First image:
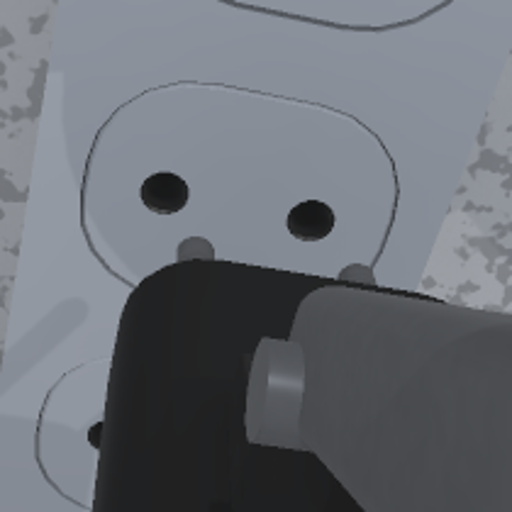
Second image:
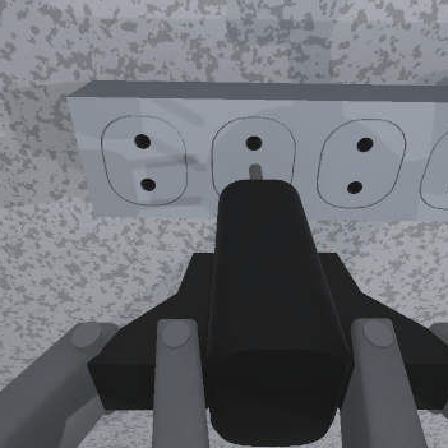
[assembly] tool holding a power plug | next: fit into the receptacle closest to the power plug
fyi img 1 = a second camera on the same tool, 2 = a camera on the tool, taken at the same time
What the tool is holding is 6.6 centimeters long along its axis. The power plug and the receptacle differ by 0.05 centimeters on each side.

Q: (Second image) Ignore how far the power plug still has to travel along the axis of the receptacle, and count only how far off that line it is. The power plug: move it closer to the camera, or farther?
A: Closer

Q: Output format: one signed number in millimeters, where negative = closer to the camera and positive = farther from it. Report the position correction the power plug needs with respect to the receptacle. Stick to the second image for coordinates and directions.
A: -4.0

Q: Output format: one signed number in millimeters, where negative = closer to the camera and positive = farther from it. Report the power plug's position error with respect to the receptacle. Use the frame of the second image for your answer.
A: 4.0
